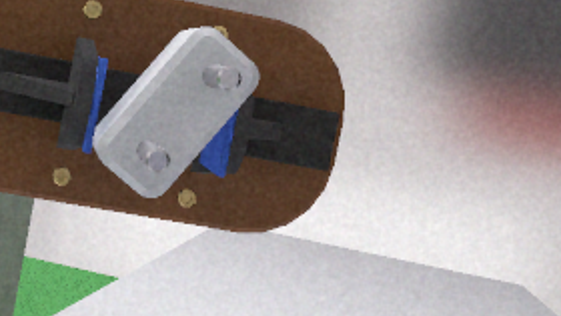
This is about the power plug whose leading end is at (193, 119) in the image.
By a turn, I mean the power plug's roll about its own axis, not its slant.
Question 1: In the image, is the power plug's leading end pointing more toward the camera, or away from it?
toward

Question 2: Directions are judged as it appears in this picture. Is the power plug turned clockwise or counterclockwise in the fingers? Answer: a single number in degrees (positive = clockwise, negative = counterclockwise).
30.5
